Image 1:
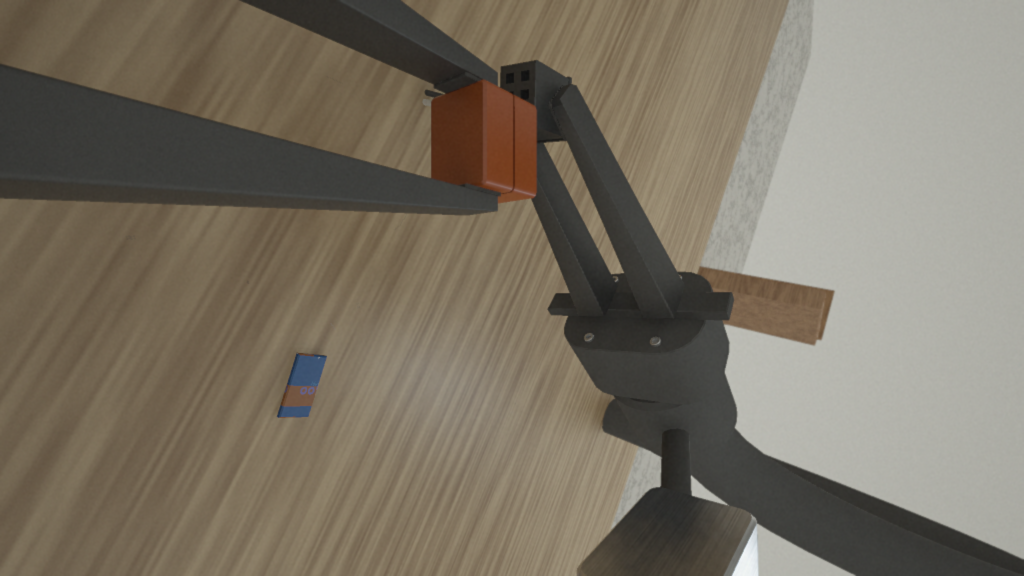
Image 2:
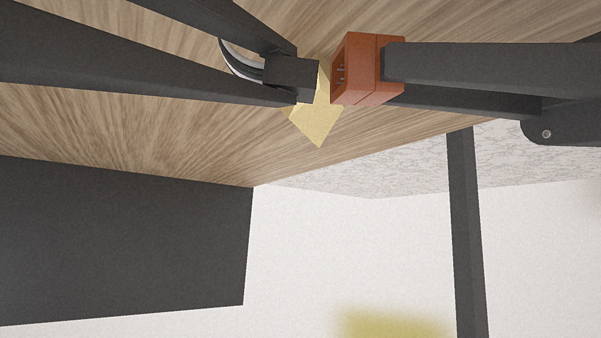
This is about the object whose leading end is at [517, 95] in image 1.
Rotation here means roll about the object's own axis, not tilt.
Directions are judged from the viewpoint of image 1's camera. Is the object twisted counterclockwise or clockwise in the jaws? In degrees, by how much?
6° clockwise
